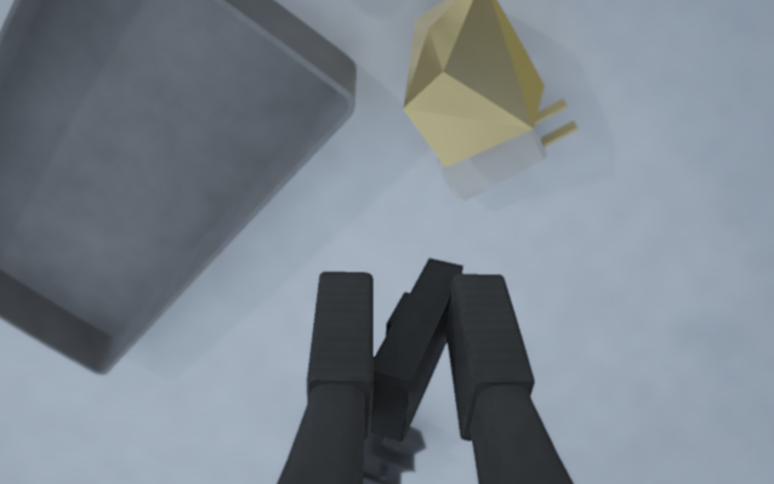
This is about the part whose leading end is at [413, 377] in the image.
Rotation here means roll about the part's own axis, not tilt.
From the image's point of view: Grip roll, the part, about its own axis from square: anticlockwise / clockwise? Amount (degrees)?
21° clockwise

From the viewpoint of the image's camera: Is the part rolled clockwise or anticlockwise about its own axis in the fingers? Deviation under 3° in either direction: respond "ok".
Clockwise

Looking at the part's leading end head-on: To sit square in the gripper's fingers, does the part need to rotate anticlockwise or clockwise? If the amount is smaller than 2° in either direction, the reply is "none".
Clockwise
